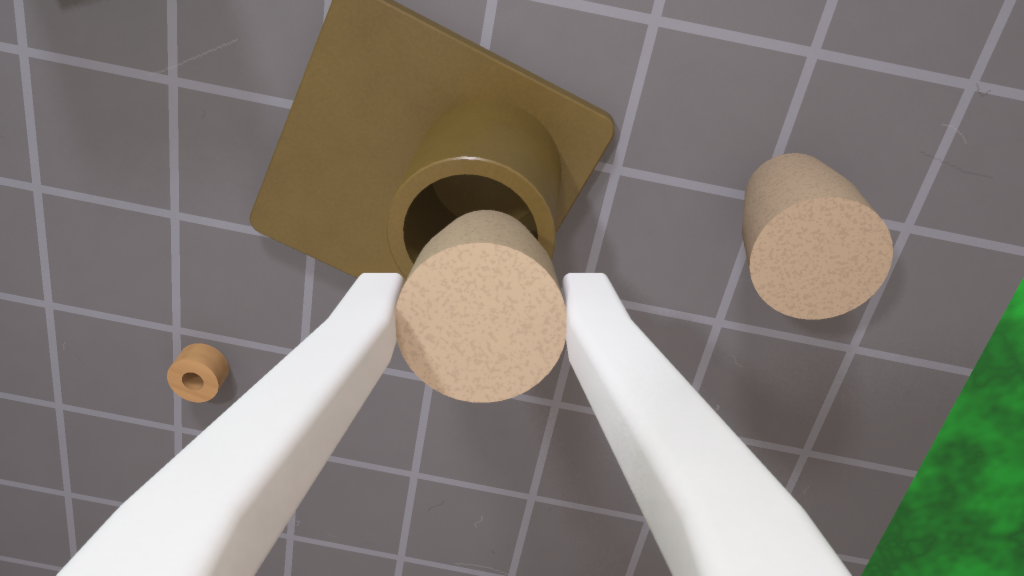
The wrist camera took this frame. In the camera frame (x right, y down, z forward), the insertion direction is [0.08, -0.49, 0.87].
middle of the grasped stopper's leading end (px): x=486, y=260
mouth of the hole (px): x=470, y=237
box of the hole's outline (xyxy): [403, 174, 537, 295]
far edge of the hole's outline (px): x=456, y=293
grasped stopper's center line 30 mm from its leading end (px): x=482, y=309
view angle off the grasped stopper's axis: 18 degrees
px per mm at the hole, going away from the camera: 3.9
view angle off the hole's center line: 27 degrees
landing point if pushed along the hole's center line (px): x=488, y=253
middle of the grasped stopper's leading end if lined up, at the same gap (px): x=468, y=244
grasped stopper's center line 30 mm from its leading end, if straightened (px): x=470, y=331
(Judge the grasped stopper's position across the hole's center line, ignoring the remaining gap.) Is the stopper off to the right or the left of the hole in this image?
The right
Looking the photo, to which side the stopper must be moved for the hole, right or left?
Left
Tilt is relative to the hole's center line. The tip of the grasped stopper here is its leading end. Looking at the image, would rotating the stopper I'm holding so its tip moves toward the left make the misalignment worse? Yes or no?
Yes
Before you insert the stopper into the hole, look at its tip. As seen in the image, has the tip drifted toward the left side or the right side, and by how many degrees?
The left side, 2 degrees
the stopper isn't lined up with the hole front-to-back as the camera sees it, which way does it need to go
forward, toward the camera
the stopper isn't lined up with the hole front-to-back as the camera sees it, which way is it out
back, away from the camera
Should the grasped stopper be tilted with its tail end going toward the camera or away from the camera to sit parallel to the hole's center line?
away
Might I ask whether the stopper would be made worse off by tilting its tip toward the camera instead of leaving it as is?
No
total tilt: 11 degrees
